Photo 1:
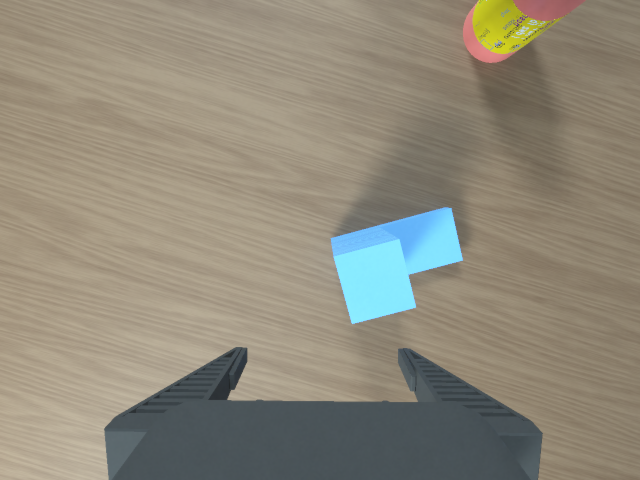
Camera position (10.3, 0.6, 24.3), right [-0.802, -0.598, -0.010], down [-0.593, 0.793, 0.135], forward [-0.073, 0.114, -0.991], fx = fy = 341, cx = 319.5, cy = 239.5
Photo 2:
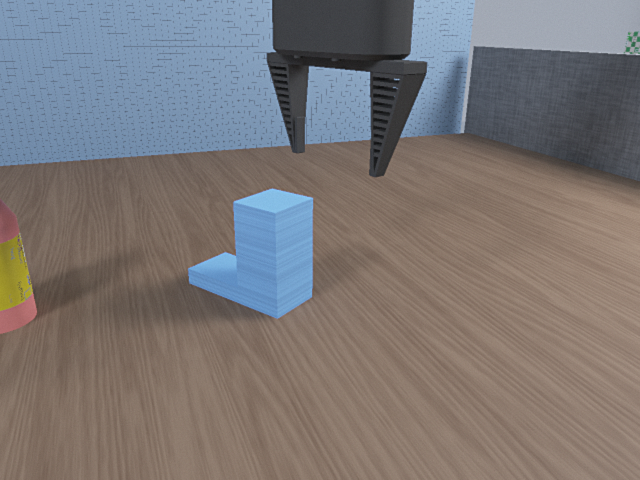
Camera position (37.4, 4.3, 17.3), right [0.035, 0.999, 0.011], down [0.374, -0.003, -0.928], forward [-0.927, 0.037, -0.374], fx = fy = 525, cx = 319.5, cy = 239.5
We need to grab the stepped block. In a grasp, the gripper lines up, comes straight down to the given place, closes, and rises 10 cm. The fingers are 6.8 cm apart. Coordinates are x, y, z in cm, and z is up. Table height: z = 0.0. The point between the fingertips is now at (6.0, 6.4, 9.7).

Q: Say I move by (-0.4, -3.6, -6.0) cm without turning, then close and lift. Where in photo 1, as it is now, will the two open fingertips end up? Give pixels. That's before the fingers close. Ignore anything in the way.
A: (308, 268) and (419, 268)

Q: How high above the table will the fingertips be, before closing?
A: 3.7 cm

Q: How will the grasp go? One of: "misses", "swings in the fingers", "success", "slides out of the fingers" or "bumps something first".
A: success

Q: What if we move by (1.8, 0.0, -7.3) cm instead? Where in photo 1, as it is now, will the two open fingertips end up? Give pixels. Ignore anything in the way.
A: (249, 286) and (351, 287)

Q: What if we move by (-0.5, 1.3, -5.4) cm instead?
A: (261, 334) and (372, 334)

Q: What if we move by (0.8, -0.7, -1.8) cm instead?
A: (250, 318) and (386, 319)

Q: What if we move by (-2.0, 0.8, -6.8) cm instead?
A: (289, 332) and (392, 333)

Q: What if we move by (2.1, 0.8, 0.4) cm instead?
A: (195, 344) and (350, 345)
